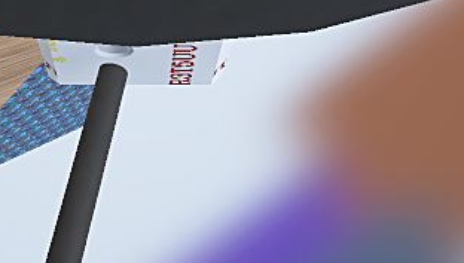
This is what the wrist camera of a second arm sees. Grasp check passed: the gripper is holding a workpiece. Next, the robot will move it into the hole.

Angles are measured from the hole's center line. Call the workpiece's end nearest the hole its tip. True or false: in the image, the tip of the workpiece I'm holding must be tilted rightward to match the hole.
False
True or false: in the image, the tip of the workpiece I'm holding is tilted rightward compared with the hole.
True
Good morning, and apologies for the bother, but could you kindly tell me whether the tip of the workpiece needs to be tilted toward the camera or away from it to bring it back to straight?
Toward
